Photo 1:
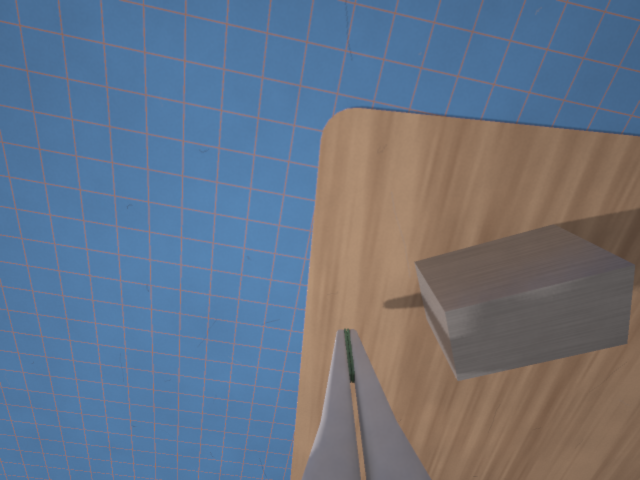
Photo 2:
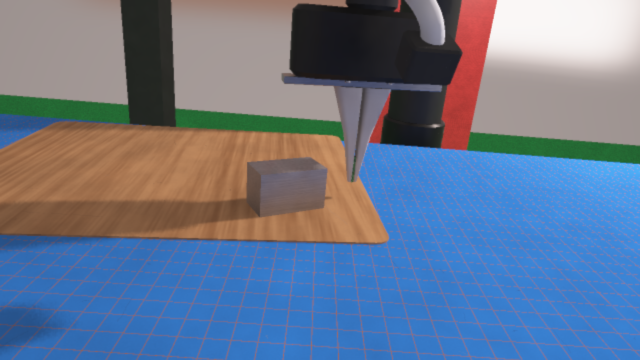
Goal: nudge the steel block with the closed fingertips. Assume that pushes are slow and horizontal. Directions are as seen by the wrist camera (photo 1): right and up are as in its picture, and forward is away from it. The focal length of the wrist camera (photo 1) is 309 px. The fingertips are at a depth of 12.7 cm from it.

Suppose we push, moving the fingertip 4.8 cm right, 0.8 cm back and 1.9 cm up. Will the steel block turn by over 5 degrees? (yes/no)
yes

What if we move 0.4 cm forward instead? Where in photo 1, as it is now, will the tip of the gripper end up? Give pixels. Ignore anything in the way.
[345, 330]

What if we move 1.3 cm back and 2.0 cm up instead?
[349, 289]

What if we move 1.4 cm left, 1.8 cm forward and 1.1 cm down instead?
[312, 344]
